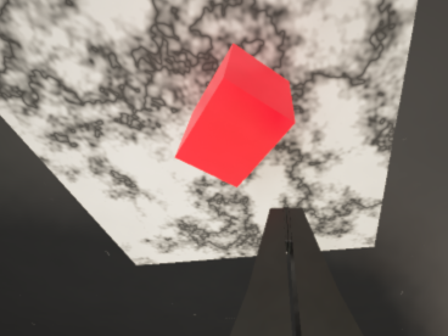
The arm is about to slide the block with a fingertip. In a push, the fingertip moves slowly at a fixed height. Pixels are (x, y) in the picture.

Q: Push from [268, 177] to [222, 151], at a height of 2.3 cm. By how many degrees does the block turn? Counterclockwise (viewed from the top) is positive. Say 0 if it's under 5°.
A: -26

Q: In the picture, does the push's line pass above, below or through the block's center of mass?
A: Below it

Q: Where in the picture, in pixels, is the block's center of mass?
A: [235, 117]

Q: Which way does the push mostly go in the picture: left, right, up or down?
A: left
